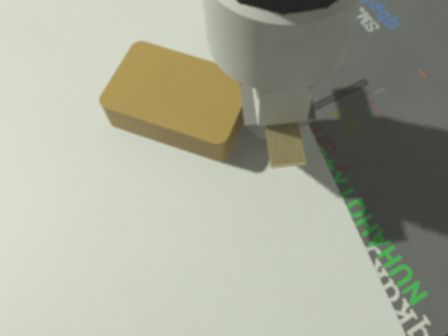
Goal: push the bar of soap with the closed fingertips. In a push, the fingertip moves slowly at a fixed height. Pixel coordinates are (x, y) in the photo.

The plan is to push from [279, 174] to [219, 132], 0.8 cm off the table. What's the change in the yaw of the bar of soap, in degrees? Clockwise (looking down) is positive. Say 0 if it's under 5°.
0

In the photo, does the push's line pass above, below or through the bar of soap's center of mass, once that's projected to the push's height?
Through it

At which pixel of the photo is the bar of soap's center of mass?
[179, 99]

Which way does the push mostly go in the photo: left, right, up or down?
left
